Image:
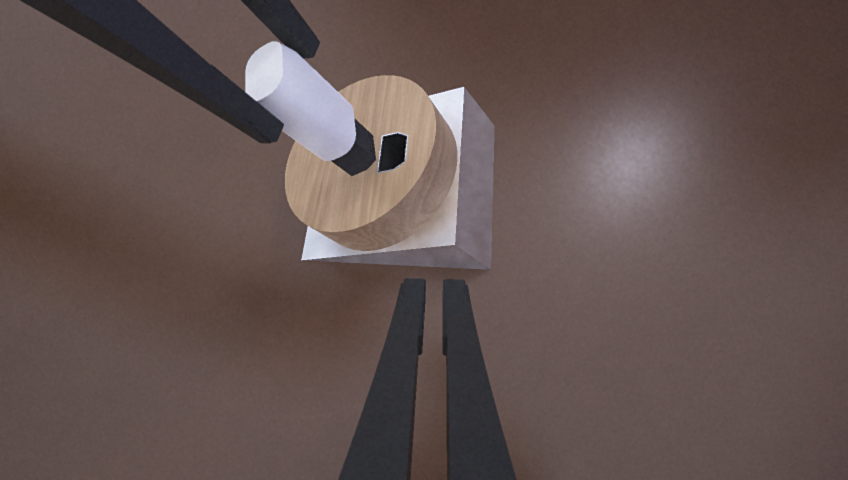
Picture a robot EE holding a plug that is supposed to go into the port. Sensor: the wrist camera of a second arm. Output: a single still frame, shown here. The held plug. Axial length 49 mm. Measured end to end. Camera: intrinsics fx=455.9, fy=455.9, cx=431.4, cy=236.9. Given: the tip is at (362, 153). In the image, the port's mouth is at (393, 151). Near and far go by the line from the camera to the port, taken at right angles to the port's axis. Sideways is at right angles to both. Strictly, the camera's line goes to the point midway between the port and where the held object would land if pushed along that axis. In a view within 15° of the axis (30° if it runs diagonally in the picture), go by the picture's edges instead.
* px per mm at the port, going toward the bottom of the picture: 2.6
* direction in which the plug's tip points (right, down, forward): [0.44, 0.31, 0.84]
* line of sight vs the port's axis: 45°

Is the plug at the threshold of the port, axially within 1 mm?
no
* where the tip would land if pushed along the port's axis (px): (375, 165)

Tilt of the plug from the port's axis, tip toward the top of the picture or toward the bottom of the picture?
up

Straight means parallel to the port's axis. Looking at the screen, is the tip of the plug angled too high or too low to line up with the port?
Too high

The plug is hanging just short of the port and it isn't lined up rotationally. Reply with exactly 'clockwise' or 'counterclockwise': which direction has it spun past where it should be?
counterclockwise

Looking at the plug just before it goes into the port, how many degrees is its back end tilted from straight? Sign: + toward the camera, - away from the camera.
+2°

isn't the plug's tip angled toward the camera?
no

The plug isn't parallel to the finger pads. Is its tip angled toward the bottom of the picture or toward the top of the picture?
up
